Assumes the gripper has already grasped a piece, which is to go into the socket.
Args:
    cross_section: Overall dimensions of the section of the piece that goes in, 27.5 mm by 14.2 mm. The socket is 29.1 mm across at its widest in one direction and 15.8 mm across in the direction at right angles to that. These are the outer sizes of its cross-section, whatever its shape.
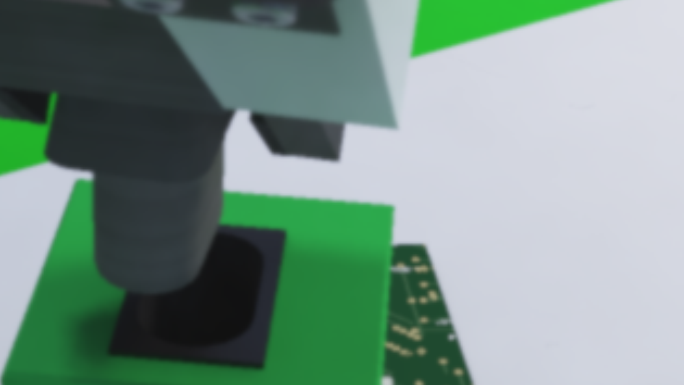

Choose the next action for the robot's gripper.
Turn the piece 5.5° counterclockwise, as seen from its top. Move the piece 6 mm right. Then slide it straight in.

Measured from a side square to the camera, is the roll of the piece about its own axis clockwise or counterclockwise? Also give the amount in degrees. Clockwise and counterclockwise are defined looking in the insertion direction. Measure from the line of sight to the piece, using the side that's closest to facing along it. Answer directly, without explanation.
Clockwise, 13.8°

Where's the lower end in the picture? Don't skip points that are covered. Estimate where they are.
(160, 241)

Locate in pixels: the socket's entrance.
(202, 286)

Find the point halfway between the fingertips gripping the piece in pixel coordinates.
(170, 60)

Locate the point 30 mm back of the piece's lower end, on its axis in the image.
(161, 35)

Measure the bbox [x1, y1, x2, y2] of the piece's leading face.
[98, 193, 219, 293]

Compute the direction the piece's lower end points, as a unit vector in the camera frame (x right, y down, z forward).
[-0.03, 0.81, 0.59]

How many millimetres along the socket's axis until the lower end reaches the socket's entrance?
7 mm

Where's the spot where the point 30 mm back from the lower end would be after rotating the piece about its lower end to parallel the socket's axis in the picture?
(161, 35)

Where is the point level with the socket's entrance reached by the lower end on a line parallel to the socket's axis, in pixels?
(159, 284)

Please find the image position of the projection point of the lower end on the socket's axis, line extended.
(203, 242)
